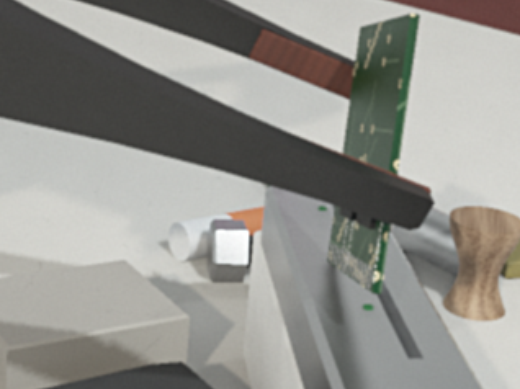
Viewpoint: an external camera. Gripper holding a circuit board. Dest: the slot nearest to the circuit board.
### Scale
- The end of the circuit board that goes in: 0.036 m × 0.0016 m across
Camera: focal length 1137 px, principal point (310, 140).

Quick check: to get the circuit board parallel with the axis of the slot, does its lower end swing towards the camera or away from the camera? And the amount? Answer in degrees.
away, 16 degrees

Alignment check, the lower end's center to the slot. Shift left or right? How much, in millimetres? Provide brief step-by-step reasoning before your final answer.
Lower end at (351, 276), slot at (390, 308)
Gap along the axis ≈ 4.8 mm
Pushed straight in, it lands at (348, 301)
Its miss has a component of 42.7 px left
Scale that way ≈ 5.66 px/mm
Offset = 42.7 / 5.66 = 7.5 mm
So: right, 7.5 mm

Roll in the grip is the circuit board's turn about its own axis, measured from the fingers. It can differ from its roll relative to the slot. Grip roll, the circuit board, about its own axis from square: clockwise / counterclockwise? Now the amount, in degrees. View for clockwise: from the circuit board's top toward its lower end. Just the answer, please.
clockwise, 2 degrees

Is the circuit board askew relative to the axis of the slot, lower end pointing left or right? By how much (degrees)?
left, 1 degree

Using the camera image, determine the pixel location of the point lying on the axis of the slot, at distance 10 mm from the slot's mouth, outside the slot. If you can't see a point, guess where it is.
(397, 256)

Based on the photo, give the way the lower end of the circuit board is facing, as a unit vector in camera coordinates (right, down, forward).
[-0.14, 0.99, 0.01]
